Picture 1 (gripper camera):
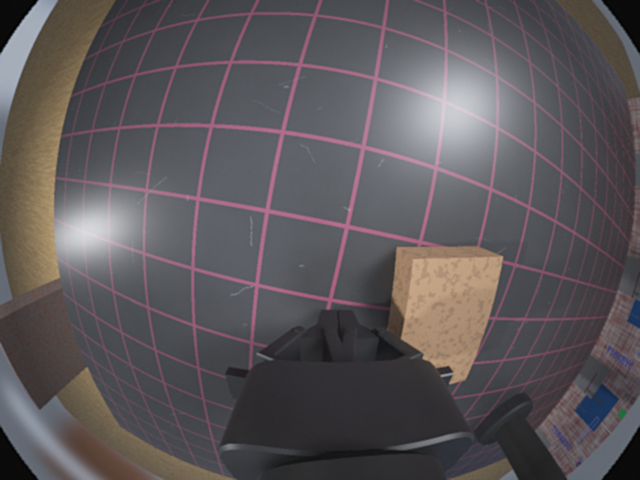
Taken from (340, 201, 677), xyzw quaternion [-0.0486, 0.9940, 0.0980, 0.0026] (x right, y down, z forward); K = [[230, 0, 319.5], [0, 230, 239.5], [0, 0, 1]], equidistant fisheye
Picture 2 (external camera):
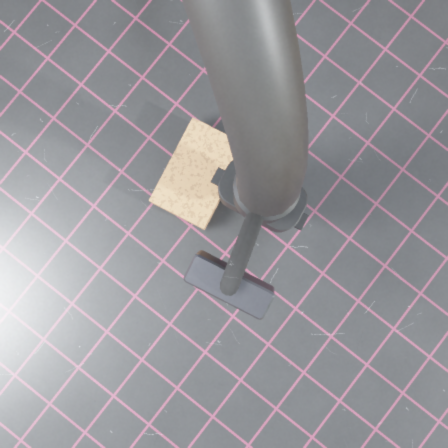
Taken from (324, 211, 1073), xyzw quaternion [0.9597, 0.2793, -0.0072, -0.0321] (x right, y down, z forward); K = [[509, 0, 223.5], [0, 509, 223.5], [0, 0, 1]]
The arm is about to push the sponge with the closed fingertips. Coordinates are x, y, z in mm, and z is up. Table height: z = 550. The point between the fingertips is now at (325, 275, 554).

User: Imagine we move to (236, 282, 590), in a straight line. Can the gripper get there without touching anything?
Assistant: No.

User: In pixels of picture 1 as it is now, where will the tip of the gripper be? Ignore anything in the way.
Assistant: (480, 360)
